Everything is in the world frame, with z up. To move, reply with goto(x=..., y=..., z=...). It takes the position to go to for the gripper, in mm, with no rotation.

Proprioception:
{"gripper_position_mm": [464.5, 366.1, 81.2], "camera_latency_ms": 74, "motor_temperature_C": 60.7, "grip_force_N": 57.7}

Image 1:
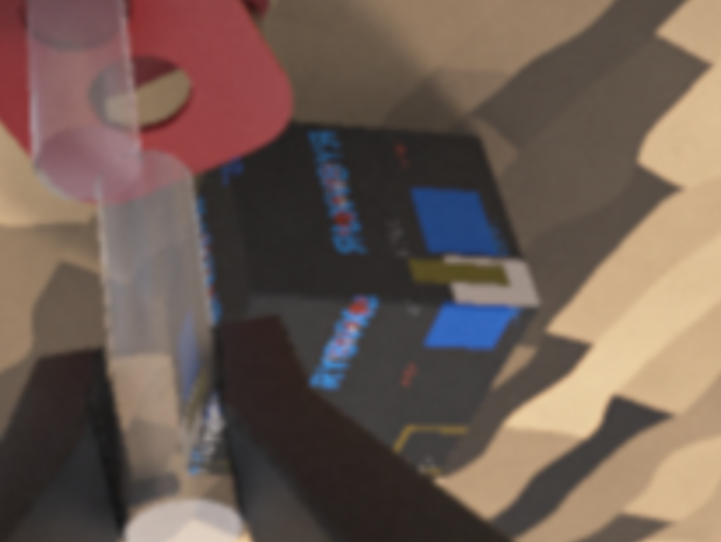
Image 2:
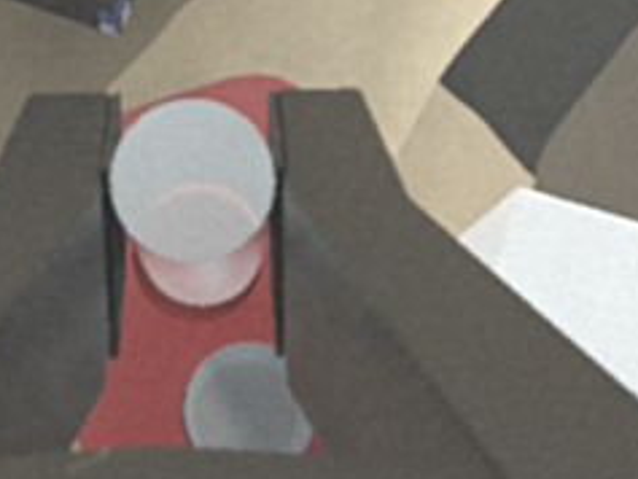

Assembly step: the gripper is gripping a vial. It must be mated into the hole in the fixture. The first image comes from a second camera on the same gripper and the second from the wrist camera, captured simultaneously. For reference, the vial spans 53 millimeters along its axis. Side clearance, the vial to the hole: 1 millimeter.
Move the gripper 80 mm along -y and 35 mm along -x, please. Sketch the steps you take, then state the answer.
Now at [464.5, 366.1, 81.2]
Move by [-35.0, -80.0, 0.0]
x: 464.5 - 35.0 = 429.5
y: 366.1 - 80.0 = 286.1
z: 81.2 + 0.0 = 81.2
Answer: goto(x=429.5, y=286.1, z=81.2)

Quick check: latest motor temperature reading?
60.7 C
